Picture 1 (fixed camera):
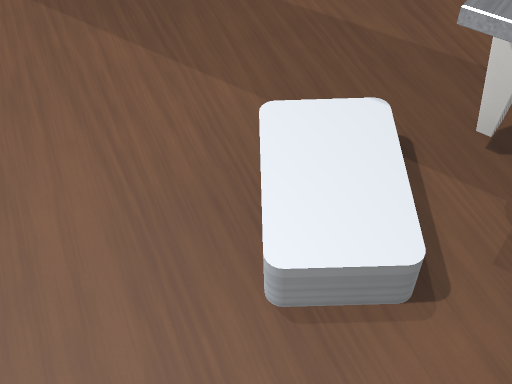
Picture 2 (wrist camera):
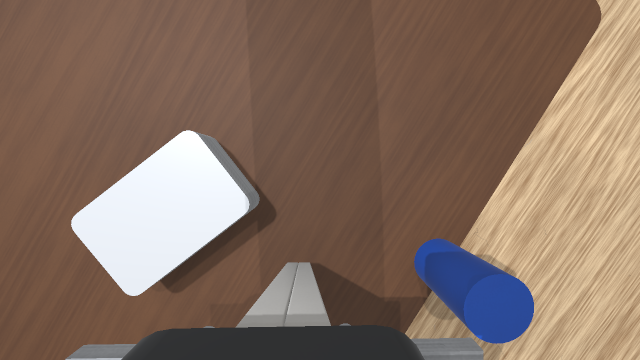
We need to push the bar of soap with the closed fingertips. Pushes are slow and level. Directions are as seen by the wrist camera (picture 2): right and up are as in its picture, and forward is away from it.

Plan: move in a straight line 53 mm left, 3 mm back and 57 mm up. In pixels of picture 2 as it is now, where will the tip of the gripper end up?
(199, 164)

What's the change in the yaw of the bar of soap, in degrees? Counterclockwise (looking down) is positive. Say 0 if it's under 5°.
41

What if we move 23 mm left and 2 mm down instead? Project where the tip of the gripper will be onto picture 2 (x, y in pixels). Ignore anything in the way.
(257, 271)
